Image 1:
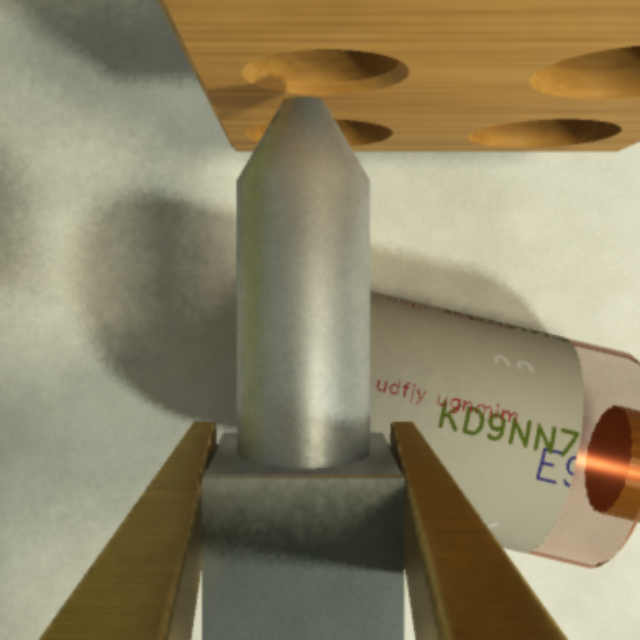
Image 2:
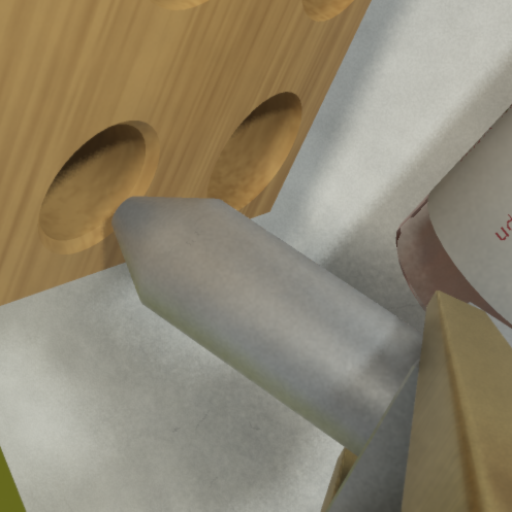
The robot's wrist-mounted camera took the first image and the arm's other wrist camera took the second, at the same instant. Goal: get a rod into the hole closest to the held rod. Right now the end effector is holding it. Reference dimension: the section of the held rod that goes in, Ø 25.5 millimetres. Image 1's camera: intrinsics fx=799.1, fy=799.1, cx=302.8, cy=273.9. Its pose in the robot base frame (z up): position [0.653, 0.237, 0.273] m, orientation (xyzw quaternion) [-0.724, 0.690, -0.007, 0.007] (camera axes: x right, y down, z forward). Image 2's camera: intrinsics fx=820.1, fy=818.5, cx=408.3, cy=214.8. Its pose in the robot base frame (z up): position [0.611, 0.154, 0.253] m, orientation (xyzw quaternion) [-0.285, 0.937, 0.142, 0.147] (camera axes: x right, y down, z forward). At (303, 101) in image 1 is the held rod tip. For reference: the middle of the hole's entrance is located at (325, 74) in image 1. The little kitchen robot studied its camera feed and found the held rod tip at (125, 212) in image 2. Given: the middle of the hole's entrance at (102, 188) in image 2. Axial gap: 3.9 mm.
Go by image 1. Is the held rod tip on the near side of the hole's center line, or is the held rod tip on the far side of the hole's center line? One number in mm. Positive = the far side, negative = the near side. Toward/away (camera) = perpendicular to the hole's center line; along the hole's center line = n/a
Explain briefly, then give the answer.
Image 1: tip at (303, 101), hole at (325, 74)
Image 2: tip at (125, 212), hole at (102, 188)
Let g be the gap along the axis, d the offset away from image 1's camera, and s the offset to the right in image 1
s ≈ -4.2 mm
In image 1 it looks 4.9 mm out along the axis: 0.97 g + 0.26 d = 4.9
In image 2 it looks 1.2 mm across the axis (down is positive): -0.53 d - 0.85 s = 1.2
Solving: g = 3.9 mm, d = 4.5 mm
=> +4.5
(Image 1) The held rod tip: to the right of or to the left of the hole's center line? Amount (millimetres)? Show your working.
Tip at (303, 101), hole at (325, 74)
Gap along the axis ≈ 3.9 mm
Pushed straight in, it lands at (303, 80)
Its miss has a component of 22.1 px left
Scale that way ≈ 5.32 px/mm
Offset = 22.1 / 5.32 = 4.2 mm
=> 4.2 mm left
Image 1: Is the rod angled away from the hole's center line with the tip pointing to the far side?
no
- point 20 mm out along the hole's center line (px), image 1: (325, 182)
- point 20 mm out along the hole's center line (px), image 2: (180, 243)
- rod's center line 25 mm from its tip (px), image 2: (223, 279)
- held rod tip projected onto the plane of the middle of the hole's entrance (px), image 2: (111, 202)
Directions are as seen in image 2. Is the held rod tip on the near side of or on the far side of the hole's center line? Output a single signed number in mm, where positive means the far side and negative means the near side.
+5.9
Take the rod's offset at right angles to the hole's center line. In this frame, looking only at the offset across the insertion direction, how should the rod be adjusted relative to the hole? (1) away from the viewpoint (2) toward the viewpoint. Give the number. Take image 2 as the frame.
2
